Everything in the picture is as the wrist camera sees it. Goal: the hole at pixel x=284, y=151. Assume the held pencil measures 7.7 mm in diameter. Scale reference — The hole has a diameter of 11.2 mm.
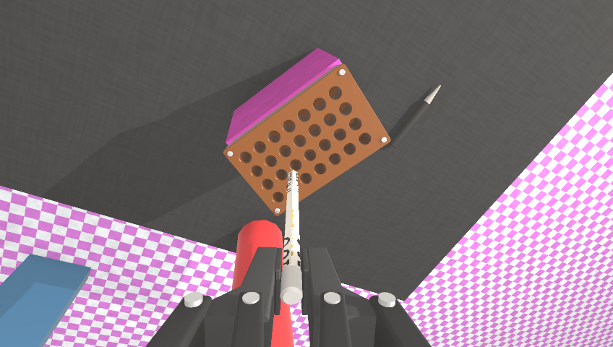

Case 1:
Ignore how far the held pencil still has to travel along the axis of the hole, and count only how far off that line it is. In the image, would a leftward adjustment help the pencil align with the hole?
Yes
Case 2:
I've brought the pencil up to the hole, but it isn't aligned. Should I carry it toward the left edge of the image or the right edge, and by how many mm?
The left edge, 7.9 mm
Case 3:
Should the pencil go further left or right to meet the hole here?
left
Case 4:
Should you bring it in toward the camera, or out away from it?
In toward the camera
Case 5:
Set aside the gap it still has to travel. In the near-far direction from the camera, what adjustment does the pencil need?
Move it nearer the camera.
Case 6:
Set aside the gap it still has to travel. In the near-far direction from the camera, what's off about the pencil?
It's too far from the camera.
